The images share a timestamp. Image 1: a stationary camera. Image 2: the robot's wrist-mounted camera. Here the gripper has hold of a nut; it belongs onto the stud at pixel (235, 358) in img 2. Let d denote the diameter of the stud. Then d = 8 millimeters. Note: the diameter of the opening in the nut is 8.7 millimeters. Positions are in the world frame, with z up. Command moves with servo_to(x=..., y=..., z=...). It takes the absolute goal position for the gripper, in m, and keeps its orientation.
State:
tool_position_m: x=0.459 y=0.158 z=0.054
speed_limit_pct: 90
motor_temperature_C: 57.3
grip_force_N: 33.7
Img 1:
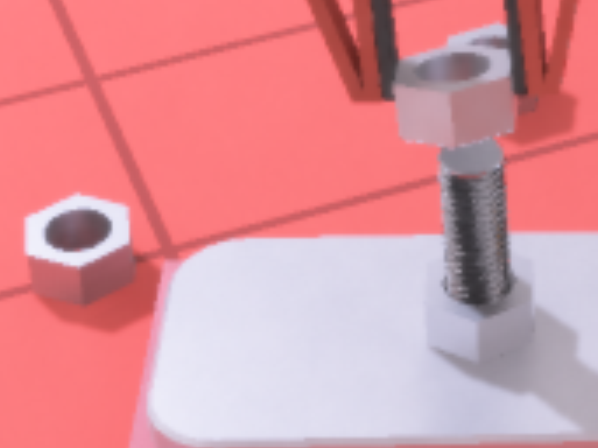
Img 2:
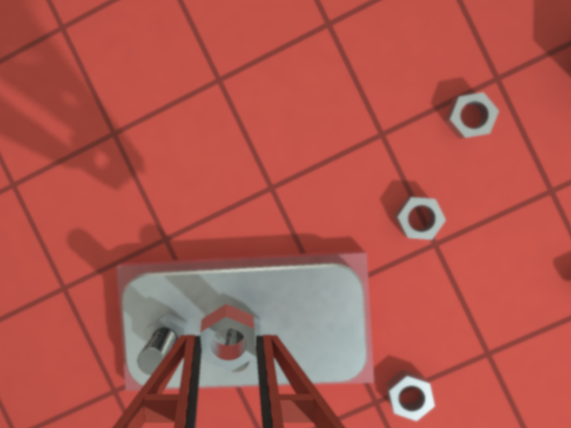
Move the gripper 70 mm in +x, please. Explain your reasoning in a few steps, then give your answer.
Now at x=0.459 y=0.158 z=0.054
Move by x=0.070 y=0.000 z=0.000
x: 0.459 + 0.070 = 0.529
y: 0.158 + 0.000 = 0.158
z: 0.054 + 0.000 = 0.054
Final answer: servo_to(x=0.529, y=0.158, z=0.054)
